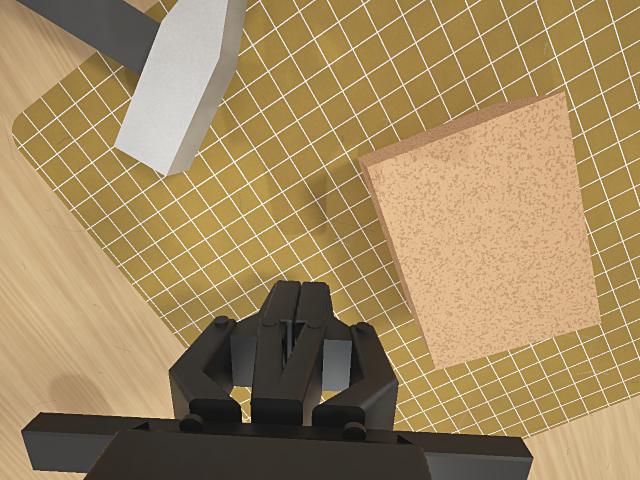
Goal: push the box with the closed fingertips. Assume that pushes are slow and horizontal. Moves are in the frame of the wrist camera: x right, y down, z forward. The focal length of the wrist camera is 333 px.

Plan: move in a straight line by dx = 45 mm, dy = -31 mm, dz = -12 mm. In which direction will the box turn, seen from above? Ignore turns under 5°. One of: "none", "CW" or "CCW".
CW

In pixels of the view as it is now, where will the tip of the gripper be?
[418, 228]

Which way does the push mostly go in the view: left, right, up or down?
right
